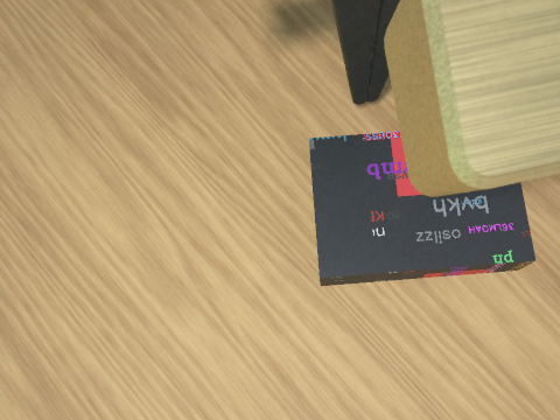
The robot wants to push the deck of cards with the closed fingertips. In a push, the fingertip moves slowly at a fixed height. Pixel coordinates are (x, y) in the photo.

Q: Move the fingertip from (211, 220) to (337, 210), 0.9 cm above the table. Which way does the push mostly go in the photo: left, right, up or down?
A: right

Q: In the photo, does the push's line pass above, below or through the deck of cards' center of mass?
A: Through it

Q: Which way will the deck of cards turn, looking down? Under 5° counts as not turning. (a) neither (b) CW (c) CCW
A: a
